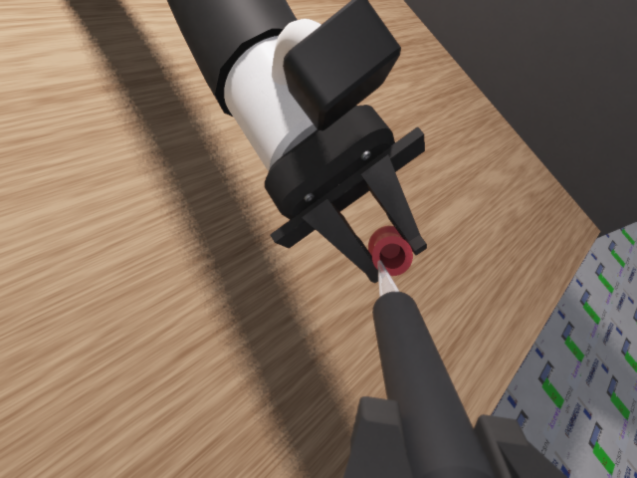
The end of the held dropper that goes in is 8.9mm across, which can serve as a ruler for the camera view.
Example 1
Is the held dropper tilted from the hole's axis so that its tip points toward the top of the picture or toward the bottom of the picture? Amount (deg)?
Up, 12°
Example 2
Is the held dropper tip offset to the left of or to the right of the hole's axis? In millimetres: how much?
Left, 5.6 mm
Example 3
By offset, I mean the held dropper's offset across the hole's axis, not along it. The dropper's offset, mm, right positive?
-5.6 mm
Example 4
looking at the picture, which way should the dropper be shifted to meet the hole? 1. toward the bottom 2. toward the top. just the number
2
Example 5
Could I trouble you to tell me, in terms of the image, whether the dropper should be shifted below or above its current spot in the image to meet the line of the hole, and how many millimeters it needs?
Above, 2.7 mm
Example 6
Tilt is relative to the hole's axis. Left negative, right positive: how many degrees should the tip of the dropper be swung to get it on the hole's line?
6°
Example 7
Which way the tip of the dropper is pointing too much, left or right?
It points too much to the left.
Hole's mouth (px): (392, 256)
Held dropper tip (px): (379, 262)
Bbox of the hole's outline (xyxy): [379, 243, 405, 268]
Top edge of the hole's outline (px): (392, 243)
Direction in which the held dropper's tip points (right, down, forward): [0.07, -0.24, 0.97]
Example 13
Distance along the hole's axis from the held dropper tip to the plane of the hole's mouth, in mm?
Can't tell exactly when looking along the axis: roughly 0 to 4 mm. A side view would settle it.
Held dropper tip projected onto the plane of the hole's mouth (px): (379, 261)
